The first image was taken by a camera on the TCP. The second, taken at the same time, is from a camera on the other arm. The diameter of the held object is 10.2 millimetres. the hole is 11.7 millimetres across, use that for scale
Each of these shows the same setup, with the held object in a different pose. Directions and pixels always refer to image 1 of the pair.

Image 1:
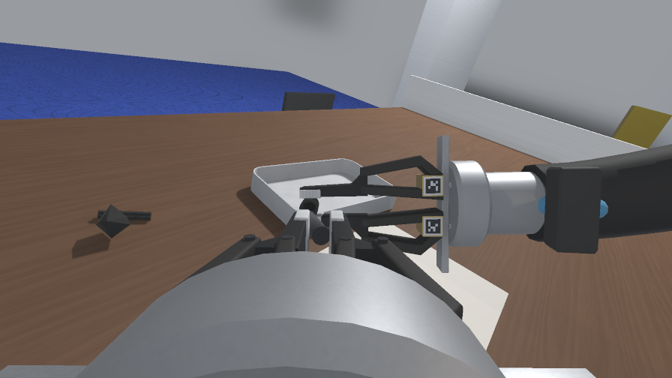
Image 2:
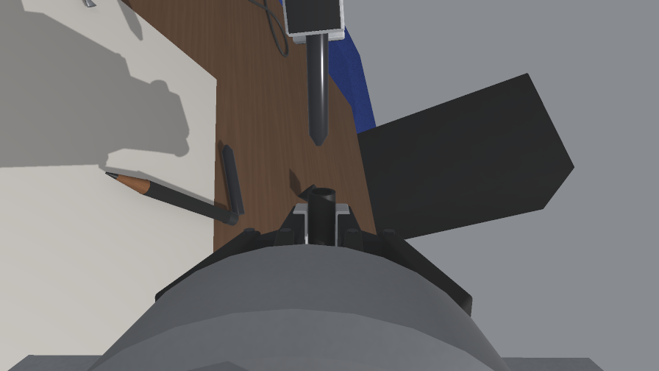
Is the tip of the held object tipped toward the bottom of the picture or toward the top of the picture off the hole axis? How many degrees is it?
0°

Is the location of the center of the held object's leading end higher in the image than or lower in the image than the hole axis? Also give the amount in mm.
1.7 mm lower

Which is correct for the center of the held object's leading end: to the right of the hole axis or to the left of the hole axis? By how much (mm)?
0.3 mm right
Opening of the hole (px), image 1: x=308, y=209
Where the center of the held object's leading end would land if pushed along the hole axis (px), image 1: x=309, y=211

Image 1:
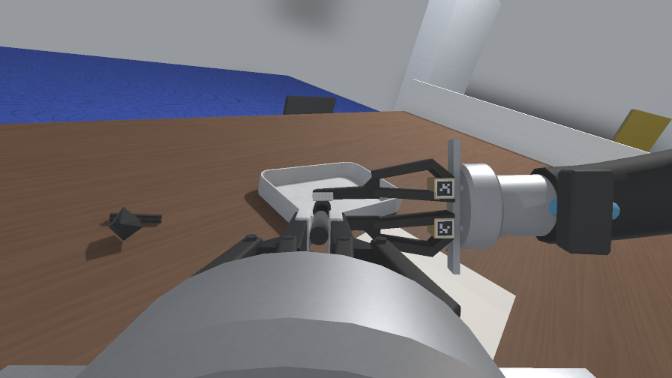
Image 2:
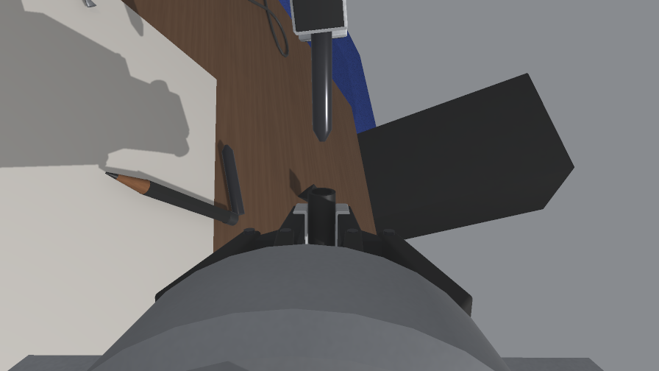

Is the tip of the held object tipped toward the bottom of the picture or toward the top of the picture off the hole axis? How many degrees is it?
1° up

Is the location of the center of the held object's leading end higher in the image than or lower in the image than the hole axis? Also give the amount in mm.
0.3 mm higher

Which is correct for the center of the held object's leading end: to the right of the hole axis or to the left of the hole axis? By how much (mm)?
0.2 mm left
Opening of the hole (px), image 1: x=321, y=211
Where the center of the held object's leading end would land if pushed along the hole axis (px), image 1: x=321, y=211

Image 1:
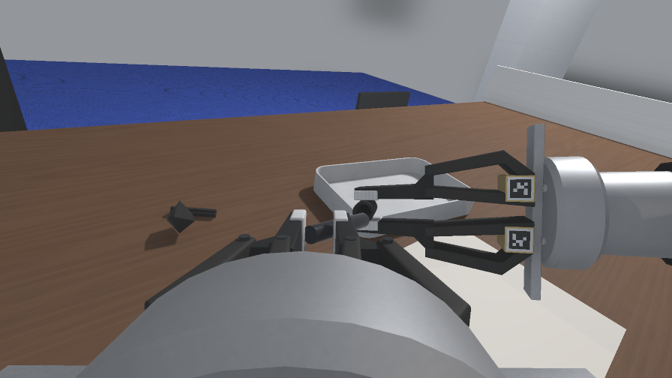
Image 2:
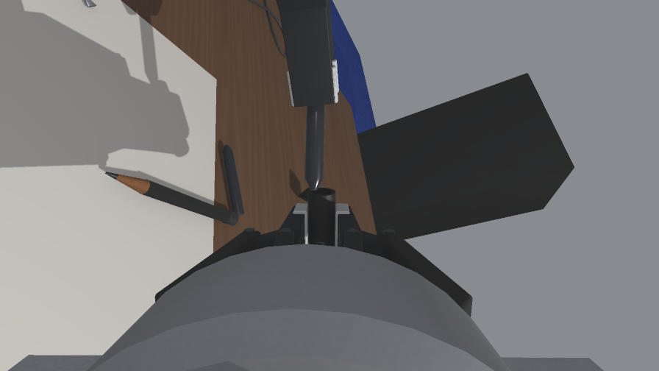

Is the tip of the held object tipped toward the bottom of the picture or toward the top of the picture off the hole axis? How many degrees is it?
0°

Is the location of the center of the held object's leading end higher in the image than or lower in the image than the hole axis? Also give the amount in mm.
4.2 mm lower

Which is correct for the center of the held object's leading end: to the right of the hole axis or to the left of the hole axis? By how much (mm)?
3.2 mm right
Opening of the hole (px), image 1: x=363, y=212
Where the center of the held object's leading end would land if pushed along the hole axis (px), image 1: x=367, y=218

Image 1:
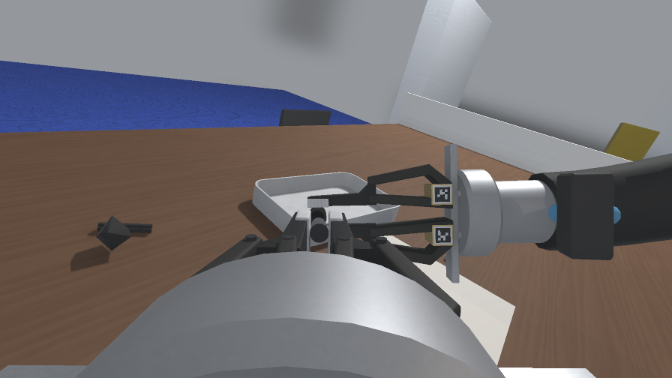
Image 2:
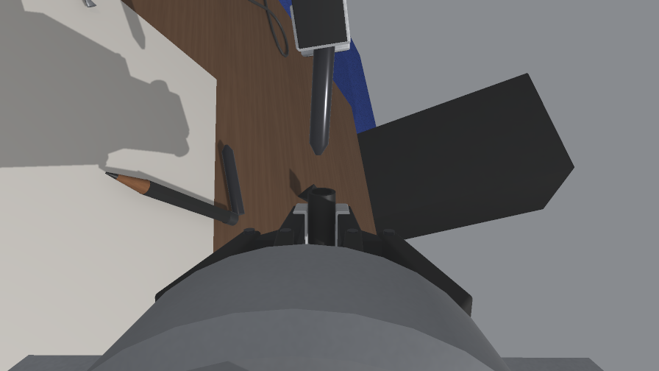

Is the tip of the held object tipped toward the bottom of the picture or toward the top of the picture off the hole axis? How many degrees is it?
3° down

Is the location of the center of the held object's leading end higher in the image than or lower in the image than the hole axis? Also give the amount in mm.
1.9 mm lower

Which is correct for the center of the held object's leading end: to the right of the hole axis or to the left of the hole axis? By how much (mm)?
1.4 mm right
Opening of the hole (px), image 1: x=317, y=218
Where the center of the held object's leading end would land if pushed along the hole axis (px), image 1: x=318, y=220

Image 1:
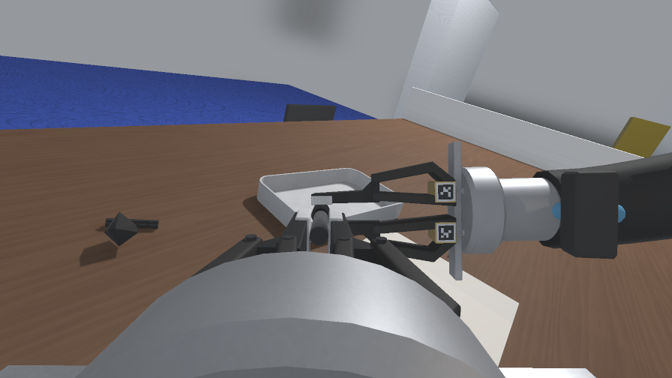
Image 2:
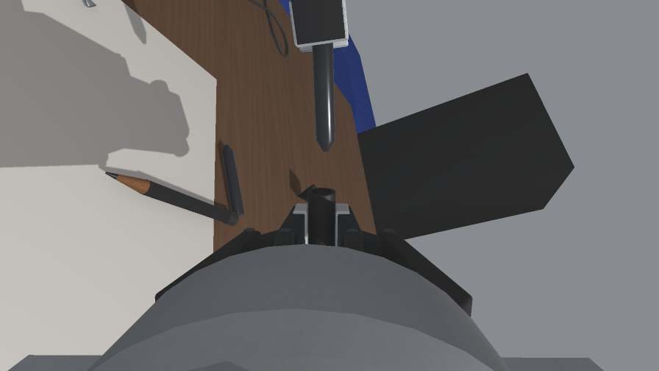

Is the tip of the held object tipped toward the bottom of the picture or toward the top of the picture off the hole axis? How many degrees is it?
2° up

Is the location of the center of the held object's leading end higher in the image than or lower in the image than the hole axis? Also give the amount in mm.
2.2 mm higher

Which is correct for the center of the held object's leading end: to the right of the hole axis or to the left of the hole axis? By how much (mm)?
0.8 mm right
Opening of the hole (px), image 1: x=320, y=215
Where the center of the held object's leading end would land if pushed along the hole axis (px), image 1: x=321, y=212
